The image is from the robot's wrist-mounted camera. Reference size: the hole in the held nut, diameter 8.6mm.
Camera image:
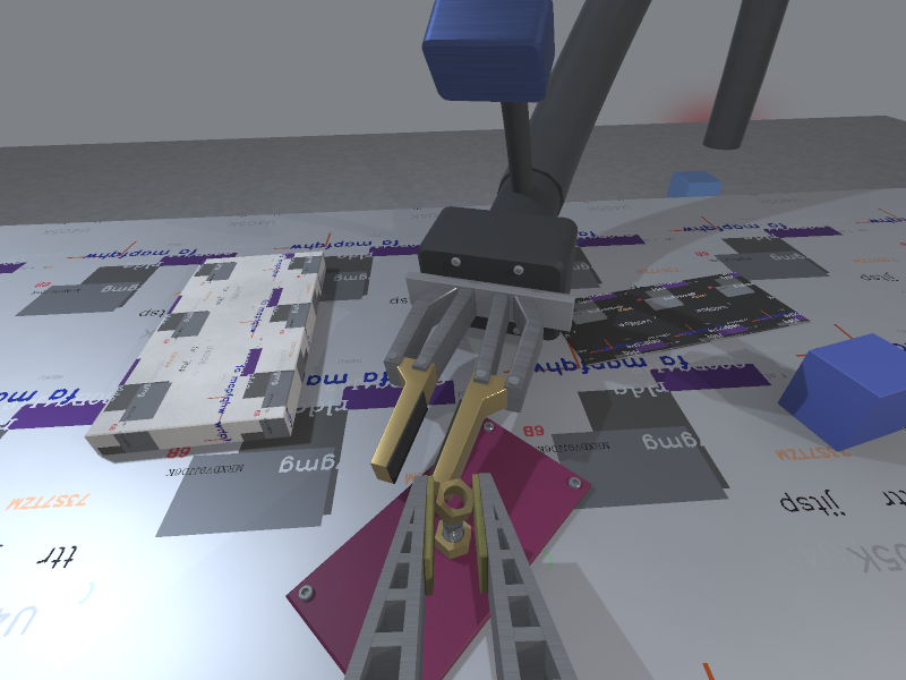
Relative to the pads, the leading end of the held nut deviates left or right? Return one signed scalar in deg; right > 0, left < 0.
-11
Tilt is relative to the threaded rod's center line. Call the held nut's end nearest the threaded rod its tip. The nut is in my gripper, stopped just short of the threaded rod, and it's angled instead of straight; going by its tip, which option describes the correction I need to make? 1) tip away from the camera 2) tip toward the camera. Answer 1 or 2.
2
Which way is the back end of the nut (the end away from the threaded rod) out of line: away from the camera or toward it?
Toward it
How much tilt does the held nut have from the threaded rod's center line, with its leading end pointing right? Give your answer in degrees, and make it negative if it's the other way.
-11
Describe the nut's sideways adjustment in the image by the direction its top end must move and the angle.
Left, 11°
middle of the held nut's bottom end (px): (452, 505)
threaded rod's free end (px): (452, 517)
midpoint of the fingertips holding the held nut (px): (453, 490)
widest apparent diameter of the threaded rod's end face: 21 px
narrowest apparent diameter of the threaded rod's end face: 19 px
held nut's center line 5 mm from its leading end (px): (454, 499)
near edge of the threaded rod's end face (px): (453, 527)
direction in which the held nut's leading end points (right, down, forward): [-0.18, 0.68, 0.71]
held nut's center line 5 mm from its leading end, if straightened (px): (451, 497)
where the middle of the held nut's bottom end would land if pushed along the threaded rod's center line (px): (452, 517)
